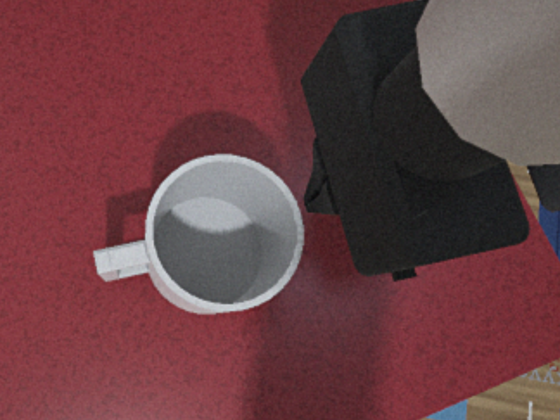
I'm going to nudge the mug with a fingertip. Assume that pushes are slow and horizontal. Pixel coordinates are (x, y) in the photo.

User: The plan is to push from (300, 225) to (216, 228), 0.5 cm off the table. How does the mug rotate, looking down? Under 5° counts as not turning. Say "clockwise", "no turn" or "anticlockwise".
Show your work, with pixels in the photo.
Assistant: In the photo, it goes mostly left.
The center of mass is at (202, 246). Projected to the push's height, it's at (197, 253).
The push's line passes above the center of mass.
Pushing left, above the center of mass, turns it counterclockwise.
Answer: anticlockwise
